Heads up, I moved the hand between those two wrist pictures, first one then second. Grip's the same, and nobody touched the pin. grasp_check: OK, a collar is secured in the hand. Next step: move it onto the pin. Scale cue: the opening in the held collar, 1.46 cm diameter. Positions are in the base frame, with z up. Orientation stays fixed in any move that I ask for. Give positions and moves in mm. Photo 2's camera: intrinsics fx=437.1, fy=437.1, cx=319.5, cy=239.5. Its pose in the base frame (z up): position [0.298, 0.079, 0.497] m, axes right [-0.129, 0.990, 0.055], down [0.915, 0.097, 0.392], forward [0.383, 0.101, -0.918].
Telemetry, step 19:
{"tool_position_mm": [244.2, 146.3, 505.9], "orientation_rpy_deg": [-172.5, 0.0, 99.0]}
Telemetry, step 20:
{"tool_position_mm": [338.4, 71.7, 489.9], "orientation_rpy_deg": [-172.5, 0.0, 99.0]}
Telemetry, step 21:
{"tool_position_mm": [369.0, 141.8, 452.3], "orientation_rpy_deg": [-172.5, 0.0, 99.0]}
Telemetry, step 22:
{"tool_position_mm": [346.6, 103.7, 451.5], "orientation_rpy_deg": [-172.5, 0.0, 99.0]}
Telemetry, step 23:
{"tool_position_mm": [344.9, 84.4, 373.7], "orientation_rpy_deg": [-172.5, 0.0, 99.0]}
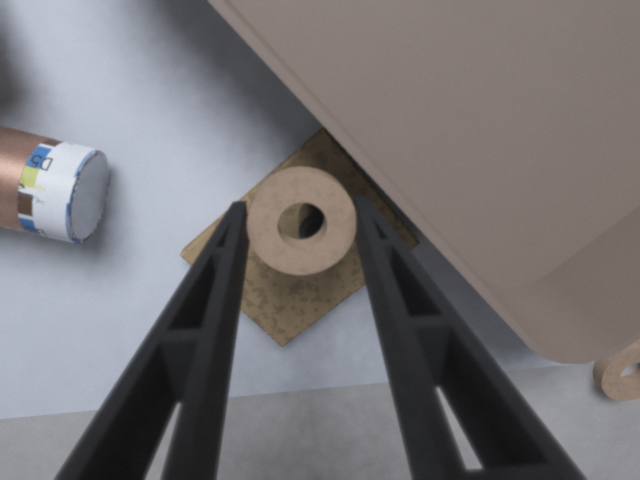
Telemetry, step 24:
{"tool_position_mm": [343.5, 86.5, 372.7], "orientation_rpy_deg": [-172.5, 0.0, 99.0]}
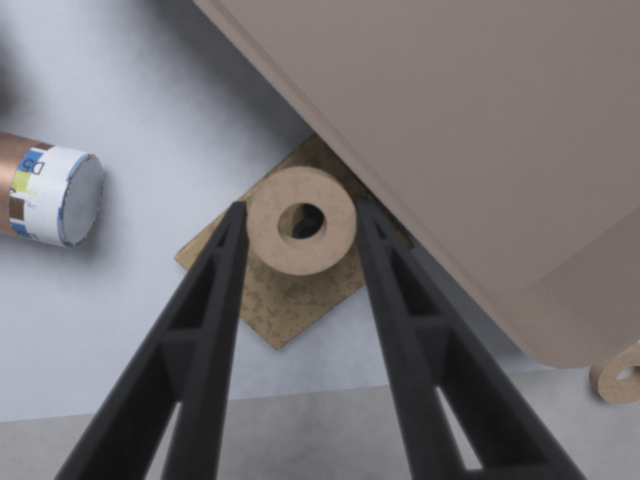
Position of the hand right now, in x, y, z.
[343.5, 86.5, 372.7]
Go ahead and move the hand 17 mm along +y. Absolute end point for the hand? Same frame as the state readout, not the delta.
[343.5, 103.5, 372.7]
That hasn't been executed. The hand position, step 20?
[338.4, 71.7, 489.9]
